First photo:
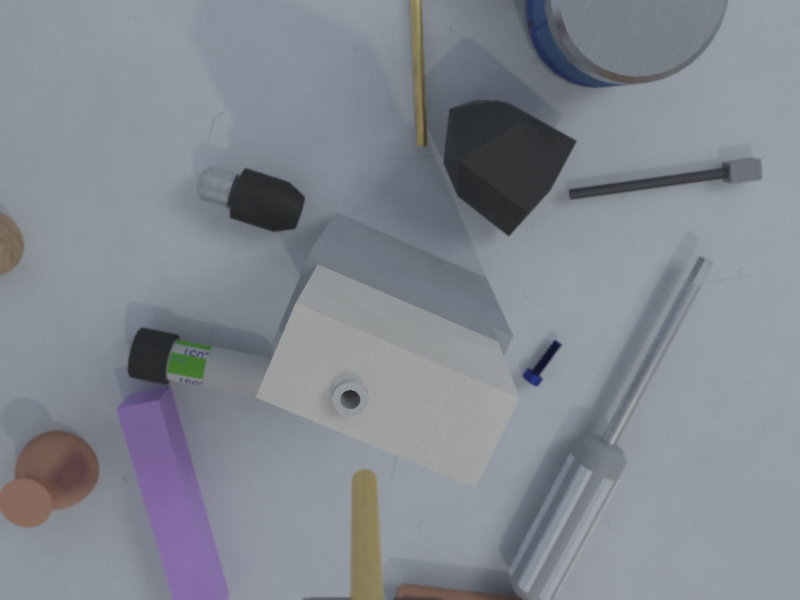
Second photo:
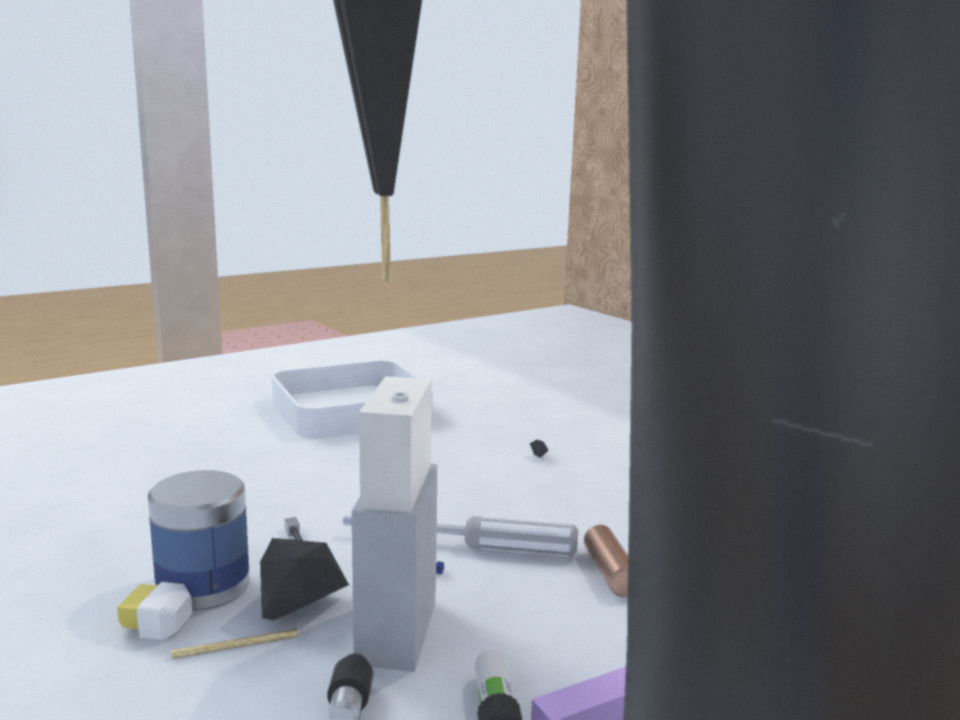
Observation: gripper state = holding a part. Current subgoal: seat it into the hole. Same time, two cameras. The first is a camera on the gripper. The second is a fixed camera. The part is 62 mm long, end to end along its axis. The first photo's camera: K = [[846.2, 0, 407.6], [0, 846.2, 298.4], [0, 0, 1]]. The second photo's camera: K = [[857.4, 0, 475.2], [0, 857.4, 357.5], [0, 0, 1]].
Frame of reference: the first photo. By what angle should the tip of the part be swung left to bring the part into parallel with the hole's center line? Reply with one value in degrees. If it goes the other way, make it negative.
-3
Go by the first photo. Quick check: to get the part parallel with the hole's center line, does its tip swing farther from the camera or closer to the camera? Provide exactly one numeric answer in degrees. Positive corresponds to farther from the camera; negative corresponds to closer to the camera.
-1
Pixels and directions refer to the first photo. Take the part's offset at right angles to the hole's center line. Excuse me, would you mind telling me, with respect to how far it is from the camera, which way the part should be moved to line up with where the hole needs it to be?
Farther from the camera
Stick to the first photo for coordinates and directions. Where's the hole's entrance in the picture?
[350, 399]
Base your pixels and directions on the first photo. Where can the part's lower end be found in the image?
[364, 480]
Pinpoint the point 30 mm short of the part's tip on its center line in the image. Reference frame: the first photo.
[366, 577]
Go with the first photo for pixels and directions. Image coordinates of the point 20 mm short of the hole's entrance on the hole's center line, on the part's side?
[343, 432]
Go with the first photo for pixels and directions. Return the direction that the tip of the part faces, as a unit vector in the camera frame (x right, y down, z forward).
[-0.06, -0.21, 0.98]
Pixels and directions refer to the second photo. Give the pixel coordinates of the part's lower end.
[386, 281]
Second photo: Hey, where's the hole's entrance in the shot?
[400, 394]
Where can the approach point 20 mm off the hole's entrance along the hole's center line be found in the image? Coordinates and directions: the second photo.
[400, 354]
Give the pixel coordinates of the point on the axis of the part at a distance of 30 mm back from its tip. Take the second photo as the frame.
[384, 216]
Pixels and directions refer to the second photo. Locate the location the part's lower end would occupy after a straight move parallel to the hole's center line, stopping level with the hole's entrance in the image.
[386, 391]
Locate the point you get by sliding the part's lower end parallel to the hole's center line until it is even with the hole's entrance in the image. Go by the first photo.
[376, 378]
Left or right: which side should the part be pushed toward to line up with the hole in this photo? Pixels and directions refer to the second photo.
right
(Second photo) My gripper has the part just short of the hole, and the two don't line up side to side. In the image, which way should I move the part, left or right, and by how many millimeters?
Right, 6 mm
